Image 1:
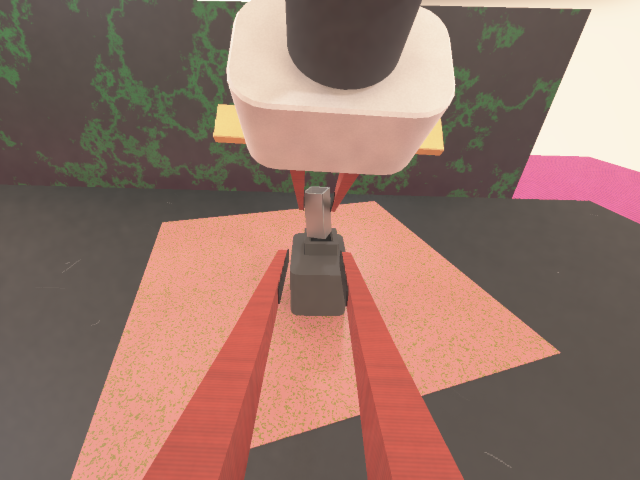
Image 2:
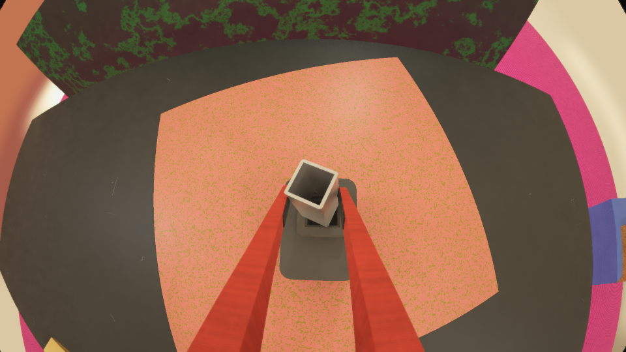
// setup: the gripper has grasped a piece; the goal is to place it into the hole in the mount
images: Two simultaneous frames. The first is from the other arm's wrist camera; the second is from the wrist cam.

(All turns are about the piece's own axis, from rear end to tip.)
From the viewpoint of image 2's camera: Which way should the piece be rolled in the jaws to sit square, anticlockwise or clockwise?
anticlockwise
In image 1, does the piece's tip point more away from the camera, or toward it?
away
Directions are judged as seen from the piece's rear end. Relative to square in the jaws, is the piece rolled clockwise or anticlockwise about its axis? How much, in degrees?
clockwise, 24°
